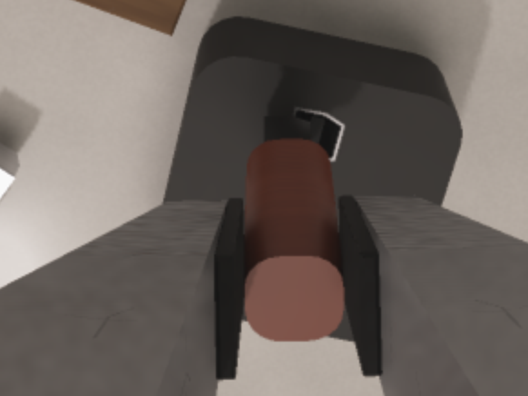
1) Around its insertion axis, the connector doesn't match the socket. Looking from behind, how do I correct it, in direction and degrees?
Clockwise by 14°
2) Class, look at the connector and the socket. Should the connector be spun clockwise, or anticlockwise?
clockwise
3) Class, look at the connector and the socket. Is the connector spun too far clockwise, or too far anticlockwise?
anticlockwise
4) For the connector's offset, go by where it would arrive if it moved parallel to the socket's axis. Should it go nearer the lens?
No
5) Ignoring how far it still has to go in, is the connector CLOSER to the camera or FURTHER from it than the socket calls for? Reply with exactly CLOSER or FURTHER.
CLOSER
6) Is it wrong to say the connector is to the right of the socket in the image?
Yes
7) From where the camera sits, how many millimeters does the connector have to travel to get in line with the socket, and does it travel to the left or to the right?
4.3 mm, to the right
